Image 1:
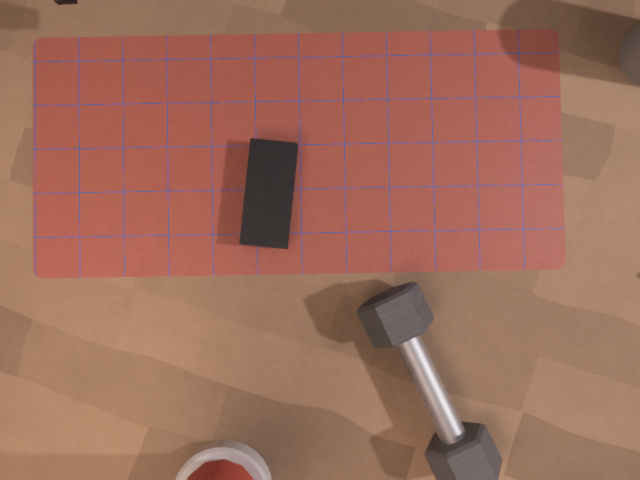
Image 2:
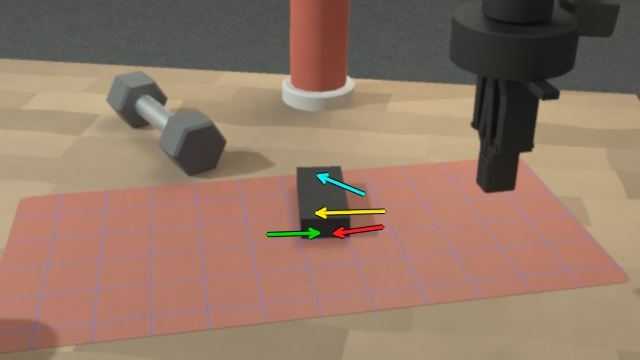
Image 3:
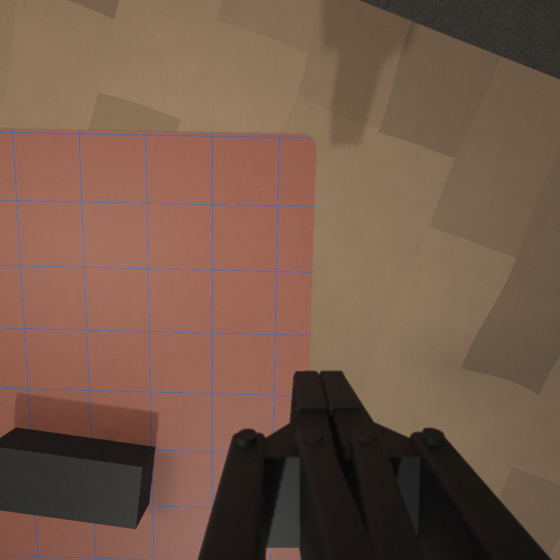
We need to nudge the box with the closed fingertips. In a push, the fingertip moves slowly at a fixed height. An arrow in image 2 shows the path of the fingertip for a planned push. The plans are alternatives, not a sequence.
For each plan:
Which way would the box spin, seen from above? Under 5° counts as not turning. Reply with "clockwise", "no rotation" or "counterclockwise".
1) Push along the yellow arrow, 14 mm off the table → clockwise
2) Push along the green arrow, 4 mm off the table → counterclockwise
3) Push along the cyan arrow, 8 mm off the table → counterclockwise
